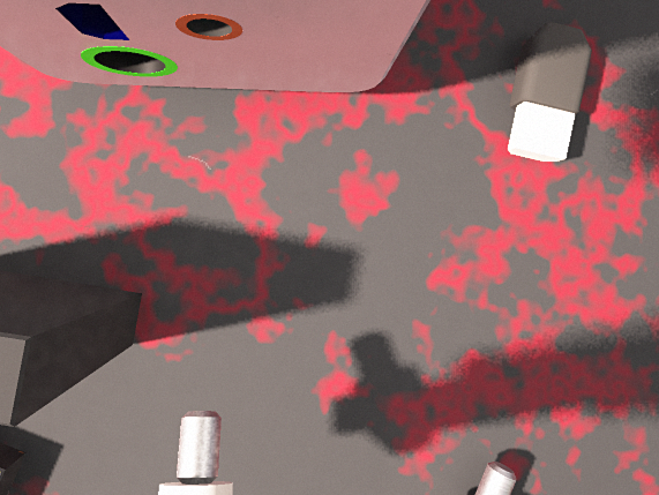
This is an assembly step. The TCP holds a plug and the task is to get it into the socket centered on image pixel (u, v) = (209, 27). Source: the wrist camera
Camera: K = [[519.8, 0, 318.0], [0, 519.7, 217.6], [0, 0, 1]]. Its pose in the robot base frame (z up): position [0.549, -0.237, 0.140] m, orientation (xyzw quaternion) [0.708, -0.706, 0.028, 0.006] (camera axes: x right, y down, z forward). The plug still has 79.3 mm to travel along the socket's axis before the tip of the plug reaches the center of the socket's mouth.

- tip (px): (202, 411)
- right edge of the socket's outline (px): (232, 30)
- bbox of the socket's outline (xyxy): [186, 18, 232, 36]
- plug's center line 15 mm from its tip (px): (196, 488)
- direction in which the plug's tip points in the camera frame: [-0.01, -0.92, 0.40]
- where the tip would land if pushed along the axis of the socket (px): (212, 53)

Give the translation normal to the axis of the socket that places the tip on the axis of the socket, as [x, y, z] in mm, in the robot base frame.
[0.0, -1.5, 14.4]

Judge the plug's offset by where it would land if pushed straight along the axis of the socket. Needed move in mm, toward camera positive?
14.4 mm

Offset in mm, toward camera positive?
-14.4 mm

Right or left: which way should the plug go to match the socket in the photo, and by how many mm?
Left, 0.9 mm

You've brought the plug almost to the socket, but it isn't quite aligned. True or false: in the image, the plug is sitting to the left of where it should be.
False

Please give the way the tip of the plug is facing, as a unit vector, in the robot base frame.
[0.93, -0.01, -0.37]

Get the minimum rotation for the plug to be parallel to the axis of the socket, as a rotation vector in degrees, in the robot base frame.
[0, -22, -1]

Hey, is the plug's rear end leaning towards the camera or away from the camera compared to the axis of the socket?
towards

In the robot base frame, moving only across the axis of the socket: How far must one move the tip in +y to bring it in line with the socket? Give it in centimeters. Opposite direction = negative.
-0.15

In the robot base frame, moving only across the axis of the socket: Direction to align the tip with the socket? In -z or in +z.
+z
